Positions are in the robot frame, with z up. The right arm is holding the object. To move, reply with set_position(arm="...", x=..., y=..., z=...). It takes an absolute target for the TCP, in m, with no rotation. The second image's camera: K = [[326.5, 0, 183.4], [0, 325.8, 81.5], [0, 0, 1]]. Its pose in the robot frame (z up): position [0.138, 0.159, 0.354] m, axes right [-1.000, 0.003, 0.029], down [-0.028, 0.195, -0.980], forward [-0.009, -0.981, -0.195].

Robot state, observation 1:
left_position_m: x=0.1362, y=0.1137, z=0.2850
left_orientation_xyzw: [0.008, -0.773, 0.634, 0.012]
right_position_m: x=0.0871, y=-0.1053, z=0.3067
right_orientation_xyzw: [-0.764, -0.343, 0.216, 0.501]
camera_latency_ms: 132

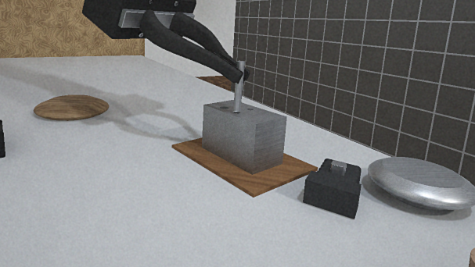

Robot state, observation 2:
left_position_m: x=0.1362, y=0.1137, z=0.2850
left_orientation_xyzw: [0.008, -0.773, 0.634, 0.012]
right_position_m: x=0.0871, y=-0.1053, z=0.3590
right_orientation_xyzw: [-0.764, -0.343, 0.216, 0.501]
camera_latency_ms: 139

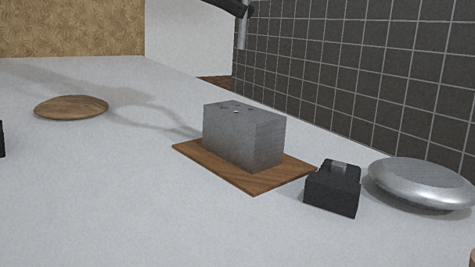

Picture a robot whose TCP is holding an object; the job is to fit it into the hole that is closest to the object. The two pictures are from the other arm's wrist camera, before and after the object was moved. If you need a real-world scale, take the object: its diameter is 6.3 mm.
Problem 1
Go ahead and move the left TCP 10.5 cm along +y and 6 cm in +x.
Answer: set_position(arm="left", x=0.1962, y=0.2187, z=0.2850)
